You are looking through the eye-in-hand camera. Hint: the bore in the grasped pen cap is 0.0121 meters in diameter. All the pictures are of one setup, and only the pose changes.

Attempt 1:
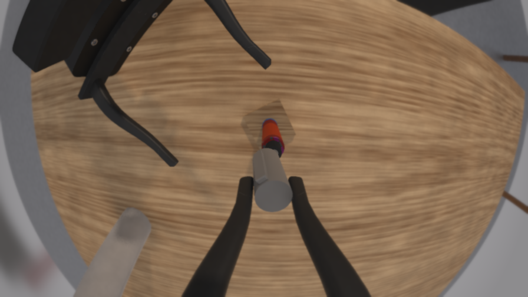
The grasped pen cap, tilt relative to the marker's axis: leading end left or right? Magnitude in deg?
Left, 4°
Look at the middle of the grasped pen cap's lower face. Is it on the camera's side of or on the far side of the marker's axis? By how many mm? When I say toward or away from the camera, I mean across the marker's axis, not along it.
Far side, 1 mm
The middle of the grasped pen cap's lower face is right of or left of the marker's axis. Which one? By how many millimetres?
Left, 5 mm
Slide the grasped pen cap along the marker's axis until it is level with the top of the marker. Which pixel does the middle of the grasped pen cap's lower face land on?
(265, 160)

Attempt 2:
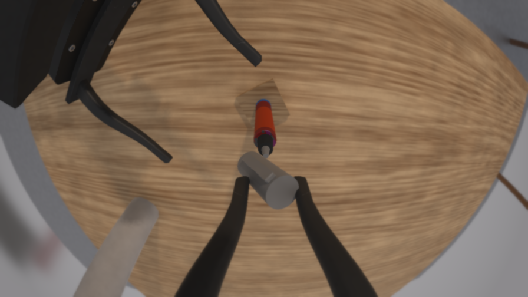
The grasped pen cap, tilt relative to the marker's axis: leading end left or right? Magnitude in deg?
Left, 23°
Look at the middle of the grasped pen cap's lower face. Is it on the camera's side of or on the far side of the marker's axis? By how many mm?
Far side, 3 mm
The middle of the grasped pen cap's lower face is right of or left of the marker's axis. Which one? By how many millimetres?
Left, 9 mm
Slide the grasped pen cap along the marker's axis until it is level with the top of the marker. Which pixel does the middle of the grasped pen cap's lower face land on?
(250, 159)

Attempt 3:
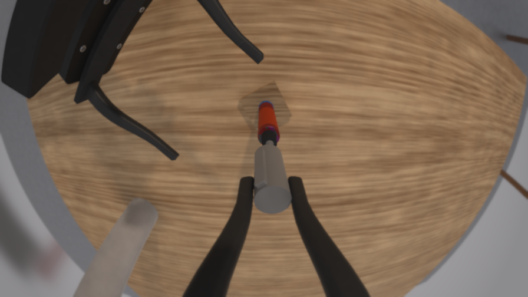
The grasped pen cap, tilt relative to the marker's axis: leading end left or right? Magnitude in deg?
Left, 1°
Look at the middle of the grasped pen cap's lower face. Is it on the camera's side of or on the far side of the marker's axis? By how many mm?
0 mm
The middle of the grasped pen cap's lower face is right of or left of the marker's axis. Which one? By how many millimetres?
Left, 2 mm
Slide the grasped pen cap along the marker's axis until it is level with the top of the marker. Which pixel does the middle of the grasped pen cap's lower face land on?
(267, 149)

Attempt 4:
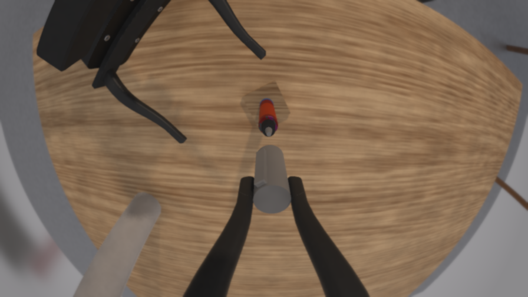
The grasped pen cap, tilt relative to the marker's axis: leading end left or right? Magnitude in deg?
0°
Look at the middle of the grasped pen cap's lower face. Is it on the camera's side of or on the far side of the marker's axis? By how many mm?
Far side, 4 mm
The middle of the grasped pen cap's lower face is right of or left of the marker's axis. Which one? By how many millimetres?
0 mm
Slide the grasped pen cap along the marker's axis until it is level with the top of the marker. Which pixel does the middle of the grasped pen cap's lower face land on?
(268, 139)

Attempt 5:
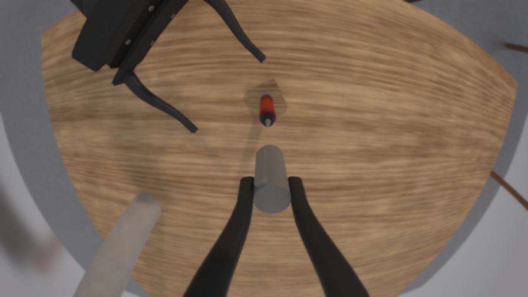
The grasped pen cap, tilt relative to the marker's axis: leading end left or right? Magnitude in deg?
0°
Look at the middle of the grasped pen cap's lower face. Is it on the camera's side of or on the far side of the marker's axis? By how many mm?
0 mm
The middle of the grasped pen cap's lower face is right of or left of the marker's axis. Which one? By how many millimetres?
0 mm
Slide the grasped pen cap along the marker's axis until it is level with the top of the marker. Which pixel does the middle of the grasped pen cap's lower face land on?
(268, 124)

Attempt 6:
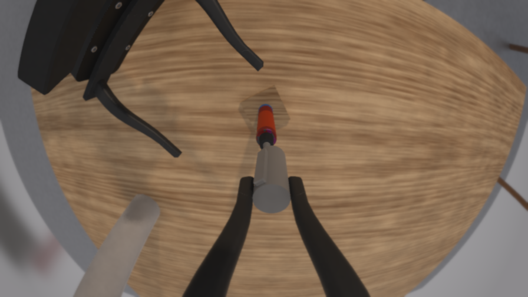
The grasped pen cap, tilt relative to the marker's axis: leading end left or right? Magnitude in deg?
Right, 2°
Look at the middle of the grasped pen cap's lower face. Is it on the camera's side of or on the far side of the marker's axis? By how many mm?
Camera's side, 3 mm
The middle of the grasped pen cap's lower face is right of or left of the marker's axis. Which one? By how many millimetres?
Right, 3 mm
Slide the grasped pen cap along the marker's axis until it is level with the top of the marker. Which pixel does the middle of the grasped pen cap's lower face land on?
(270, 145)

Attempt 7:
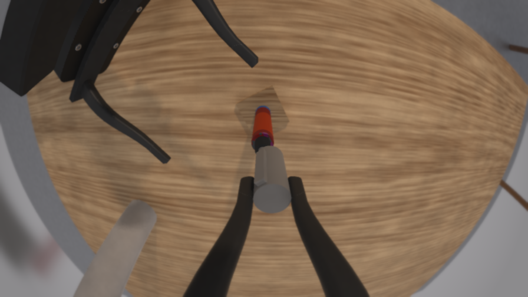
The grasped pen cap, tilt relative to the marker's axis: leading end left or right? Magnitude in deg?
0°
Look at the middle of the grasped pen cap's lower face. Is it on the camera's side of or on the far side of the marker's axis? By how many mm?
Camera's side, 1 mm
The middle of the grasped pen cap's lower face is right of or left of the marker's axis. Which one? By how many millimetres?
Right, 4 mm
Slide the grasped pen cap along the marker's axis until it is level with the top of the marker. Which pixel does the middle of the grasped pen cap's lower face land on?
(269, 155)

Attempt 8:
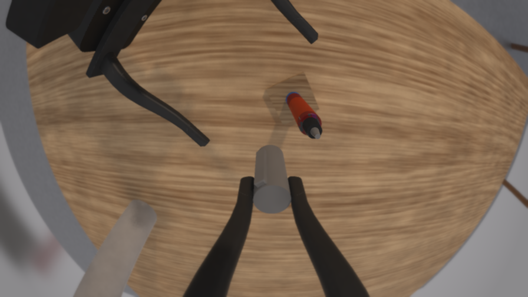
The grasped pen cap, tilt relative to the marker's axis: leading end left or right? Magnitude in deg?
0°
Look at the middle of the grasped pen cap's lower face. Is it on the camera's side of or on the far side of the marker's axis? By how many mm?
Far side, 3 mm
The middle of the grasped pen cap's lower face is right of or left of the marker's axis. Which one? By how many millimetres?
Left, 30 mm
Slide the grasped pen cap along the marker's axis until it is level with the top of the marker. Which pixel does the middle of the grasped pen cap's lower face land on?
(269, 156)
